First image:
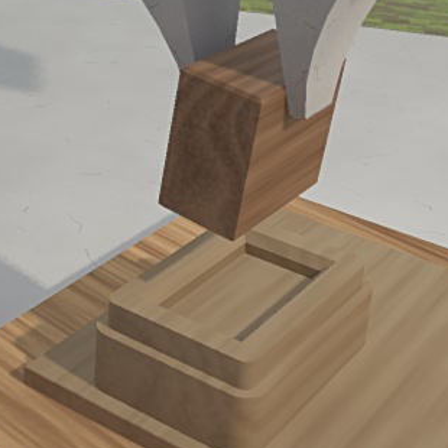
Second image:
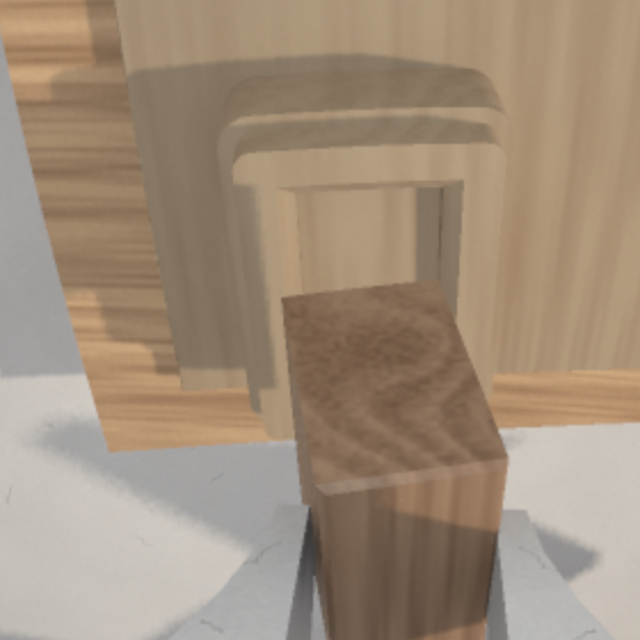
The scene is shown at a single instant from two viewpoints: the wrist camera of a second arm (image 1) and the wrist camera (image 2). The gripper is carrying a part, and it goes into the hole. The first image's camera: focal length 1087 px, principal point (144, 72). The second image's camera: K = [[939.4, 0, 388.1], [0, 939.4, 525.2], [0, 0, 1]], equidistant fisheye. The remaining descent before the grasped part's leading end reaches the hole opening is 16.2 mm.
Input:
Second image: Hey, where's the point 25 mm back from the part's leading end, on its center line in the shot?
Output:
(408, 574)
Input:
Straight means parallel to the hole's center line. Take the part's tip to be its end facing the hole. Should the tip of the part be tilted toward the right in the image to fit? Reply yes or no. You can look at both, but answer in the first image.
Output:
yes
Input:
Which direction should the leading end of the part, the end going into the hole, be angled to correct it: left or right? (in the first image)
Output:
right
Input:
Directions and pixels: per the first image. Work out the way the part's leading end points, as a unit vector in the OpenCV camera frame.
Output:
[-0.14, 0.90, 0.40]
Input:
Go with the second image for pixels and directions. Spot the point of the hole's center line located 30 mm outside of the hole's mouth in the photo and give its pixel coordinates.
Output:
(392, 487)
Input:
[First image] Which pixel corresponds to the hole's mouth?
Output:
(242, 278)
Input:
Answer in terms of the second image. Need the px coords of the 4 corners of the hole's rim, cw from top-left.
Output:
(295, 201), (445, 195), (437, 395), (310, 402)
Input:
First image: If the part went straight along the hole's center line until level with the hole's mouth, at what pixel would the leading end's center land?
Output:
(232, 274)
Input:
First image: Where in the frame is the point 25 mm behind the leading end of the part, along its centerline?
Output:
(265, 69)
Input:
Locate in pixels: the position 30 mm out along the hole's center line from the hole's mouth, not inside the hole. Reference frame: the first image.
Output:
(256, 127)
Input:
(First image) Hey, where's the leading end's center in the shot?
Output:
(239, 195)
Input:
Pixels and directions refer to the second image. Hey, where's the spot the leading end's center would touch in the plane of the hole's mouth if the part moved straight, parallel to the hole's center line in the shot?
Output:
(354, 306)
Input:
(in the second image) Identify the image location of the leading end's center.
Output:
(362, 394)
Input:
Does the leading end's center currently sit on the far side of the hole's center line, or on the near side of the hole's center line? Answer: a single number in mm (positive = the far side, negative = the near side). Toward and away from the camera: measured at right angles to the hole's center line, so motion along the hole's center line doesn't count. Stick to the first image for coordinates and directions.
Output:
1.1
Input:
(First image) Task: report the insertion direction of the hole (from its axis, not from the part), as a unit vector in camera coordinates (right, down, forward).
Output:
[-0.05, 0.94, 0.35]
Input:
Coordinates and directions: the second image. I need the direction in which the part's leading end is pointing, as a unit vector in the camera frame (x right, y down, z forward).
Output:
[-0.19, -0.75, 0.64]
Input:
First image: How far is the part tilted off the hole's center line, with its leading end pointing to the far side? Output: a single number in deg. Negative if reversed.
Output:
3
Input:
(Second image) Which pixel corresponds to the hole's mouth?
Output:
(372, 306)
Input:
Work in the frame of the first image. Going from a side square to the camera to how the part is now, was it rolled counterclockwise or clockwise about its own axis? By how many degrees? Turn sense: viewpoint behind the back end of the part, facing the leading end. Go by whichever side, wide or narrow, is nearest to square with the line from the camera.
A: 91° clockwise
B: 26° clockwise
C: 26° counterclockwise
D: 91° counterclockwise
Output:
B
